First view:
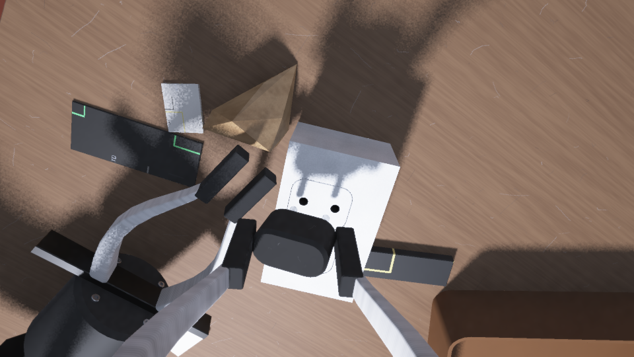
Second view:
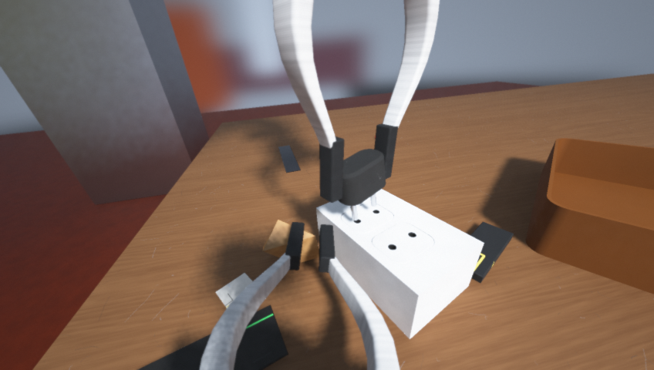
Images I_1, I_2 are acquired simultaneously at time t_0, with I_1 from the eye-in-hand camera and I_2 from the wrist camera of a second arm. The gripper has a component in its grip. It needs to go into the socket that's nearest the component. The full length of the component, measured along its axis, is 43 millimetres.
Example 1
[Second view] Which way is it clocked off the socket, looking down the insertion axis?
Counterclockwise
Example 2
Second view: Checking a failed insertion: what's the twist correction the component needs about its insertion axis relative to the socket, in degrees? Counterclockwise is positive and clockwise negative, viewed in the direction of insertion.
-3°
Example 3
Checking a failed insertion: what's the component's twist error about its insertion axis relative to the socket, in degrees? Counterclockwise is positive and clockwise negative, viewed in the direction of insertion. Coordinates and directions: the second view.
3°
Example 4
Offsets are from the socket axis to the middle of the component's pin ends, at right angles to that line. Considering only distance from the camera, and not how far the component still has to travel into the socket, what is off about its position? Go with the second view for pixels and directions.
It is too close to the camera
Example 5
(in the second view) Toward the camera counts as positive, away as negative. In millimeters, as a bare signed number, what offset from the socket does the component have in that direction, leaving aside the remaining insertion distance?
4.8
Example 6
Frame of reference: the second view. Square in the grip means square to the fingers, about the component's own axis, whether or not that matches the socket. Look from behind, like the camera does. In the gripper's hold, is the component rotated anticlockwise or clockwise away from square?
It's rotated clockwise by 4 degrees.
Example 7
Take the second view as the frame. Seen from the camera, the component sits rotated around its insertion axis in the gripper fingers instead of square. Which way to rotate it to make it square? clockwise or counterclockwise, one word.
counterclockwise
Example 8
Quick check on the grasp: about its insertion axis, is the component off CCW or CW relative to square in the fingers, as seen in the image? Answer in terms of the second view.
CW
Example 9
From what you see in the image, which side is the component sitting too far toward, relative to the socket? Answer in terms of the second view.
The left
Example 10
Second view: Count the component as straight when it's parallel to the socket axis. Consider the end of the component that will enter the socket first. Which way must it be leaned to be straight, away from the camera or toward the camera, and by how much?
Toward the camera, 6°
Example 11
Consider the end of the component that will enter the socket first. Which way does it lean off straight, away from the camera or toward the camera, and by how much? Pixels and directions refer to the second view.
Away from the camera, 6°
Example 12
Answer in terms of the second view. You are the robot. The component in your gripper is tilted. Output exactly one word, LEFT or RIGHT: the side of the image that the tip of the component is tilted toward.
RIGHT
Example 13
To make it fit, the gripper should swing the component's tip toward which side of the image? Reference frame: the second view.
Left
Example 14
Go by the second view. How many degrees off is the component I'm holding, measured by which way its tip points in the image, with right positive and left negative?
7°
